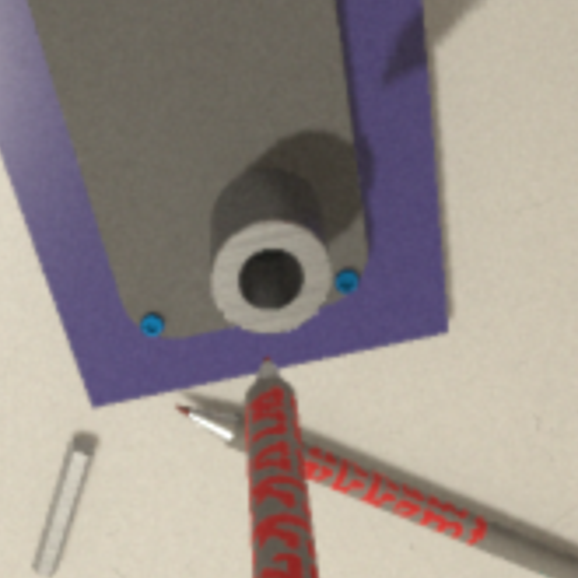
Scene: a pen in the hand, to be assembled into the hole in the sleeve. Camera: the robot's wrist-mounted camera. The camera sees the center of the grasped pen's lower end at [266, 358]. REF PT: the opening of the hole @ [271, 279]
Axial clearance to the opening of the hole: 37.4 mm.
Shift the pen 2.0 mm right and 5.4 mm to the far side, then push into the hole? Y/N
No. Tilt the pen's tail end 6° to the far side, pivoting on its leading end. Then make that move, and guide it straight in.

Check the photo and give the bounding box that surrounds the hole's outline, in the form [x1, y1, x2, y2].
[237, 248, 304, 310]

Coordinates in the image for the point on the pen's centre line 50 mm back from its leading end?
[280, 516]

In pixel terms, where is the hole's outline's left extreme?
[237, 283]

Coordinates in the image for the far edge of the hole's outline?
[273, 310]

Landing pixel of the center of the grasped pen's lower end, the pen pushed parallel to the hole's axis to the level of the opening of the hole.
[259, 255]

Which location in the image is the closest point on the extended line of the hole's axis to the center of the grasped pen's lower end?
[280, 384]

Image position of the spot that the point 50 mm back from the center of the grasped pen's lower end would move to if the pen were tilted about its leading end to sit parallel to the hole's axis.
[280, 547]
